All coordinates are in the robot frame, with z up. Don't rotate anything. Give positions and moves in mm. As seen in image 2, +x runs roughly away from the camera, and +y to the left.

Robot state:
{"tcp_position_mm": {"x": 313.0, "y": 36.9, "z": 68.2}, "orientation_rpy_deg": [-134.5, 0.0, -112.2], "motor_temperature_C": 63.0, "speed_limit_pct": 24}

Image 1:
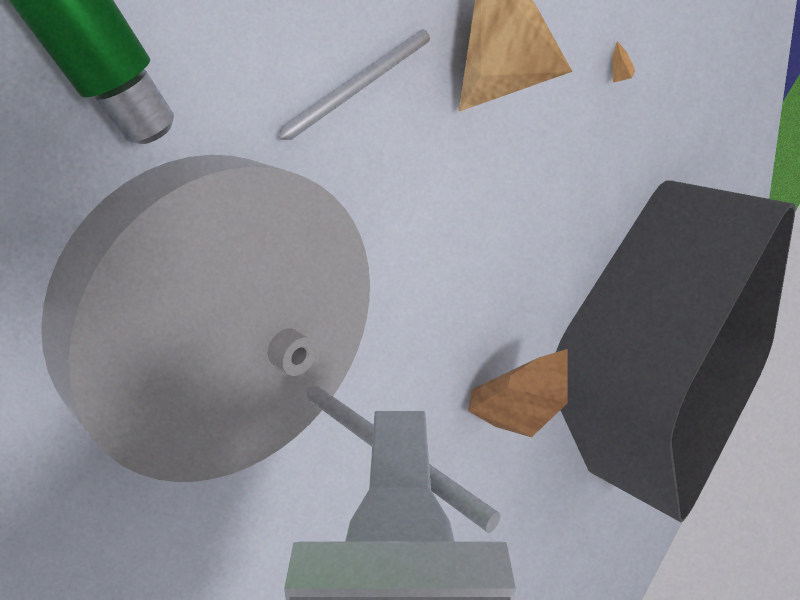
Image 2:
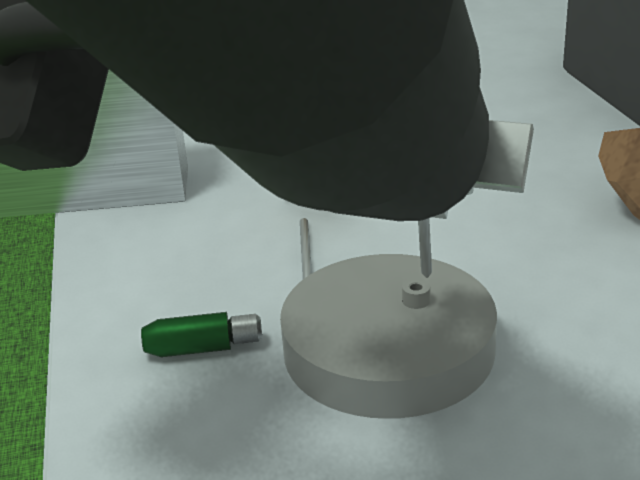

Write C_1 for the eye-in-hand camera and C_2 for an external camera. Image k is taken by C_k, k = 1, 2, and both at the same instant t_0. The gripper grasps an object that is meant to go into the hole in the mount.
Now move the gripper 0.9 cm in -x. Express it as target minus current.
{"x": -9.0, "y": 0.0, "z": 0.0}
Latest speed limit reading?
24%
